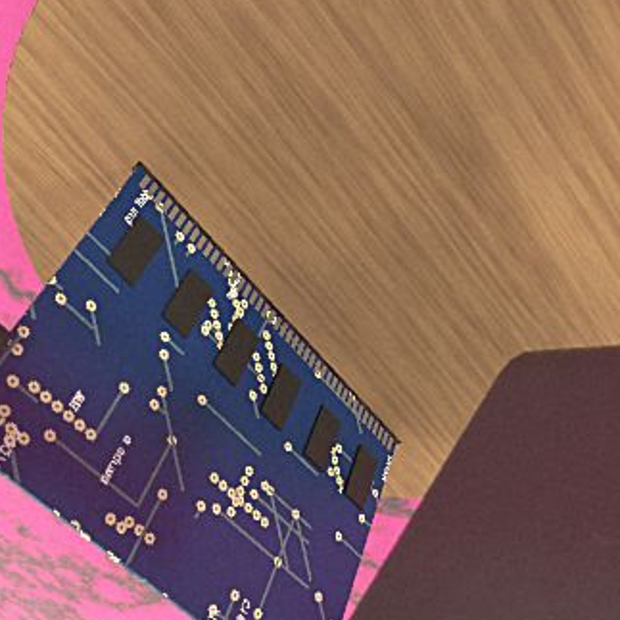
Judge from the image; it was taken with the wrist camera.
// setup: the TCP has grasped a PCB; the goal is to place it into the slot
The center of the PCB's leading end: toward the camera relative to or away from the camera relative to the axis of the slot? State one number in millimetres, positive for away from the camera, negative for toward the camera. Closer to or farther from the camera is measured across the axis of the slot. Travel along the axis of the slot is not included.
-0.2
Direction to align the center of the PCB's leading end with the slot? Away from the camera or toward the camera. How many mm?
away, 0.2 mm
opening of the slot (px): (280, 320)
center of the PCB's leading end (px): (279, 320)
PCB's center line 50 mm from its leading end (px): (190, 507)
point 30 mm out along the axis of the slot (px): (231, 423)
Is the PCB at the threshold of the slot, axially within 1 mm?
yes
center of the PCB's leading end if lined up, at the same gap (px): (280, 320)
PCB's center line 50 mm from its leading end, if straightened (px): (191, 507)
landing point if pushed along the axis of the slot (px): (280, 319)
